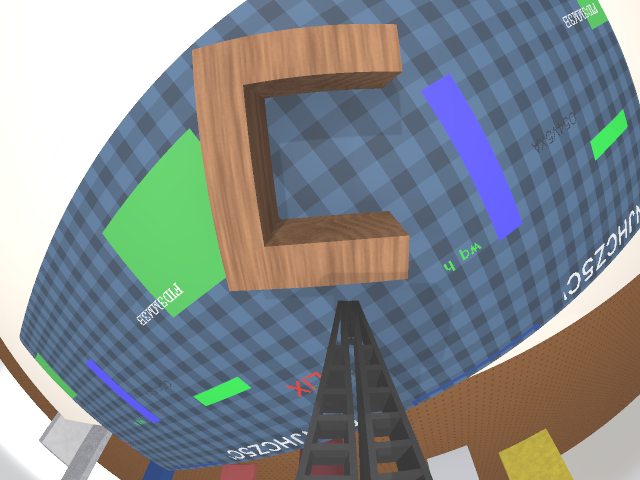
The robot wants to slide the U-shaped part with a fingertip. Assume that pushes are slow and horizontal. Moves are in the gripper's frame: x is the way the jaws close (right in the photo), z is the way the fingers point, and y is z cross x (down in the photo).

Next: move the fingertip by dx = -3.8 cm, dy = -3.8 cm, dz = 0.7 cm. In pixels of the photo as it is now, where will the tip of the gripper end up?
(248, 213)

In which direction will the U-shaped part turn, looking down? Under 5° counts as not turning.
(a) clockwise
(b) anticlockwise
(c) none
a

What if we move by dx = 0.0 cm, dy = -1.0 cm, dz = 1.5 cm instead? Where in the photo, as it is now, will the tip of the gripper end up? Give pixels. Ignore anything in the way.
(347, 264)

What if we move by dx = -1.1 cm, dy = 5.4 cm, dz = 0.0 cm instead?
(321, 373)
